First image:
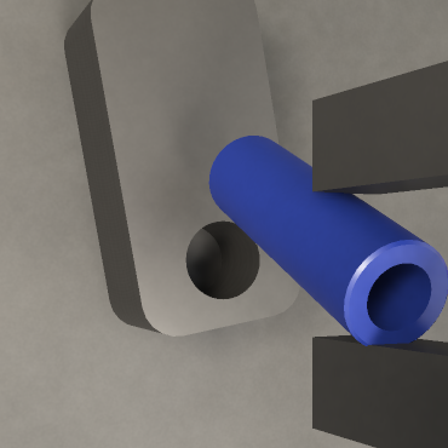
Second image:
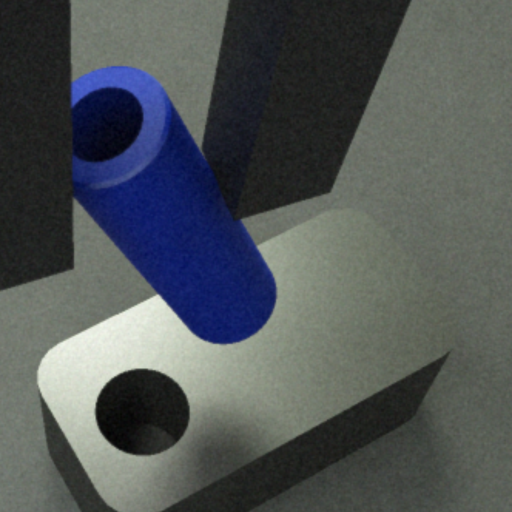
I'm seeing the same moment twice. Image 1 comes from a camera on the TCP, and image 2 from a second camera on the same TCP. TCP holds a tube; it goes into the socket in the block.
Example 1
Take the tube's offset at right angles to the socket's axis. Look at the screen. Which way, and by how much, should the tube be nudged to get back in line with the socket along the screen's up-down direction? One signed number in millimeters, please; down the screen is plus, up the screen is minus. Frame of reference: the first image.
+15 mm

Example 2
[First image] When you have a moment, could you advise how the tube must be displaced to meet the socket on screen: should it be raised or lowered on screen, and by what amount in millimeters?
Lowered, 15 mm

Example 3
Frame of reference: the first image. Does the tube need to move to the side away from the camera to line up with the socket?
Yes

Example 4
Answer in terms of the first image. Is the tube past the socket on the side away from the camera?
No

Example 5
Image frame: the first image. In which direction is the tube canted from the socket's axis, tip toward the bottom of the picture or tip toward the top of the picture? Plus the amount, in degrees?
Up, 21°

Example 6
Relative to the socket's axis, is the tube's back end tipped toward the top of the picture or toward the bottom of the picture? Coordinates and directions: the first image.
Down
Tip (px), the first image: (250, 177)
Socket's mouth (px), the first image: (223, 260)
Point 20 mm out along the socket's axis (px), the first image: (261, 259)
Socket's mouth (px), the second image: (142, 411)
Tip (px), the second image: (226, 296)
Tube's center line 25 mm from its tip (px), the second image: (178, 228)
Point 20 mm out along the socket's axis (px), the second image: (144, 355)
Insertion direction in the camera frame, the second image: [0.03, 0.53, 0.85]
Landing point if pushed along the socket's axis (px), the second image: (215, 367)
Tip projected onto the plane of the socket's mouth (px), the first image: (206, 188)
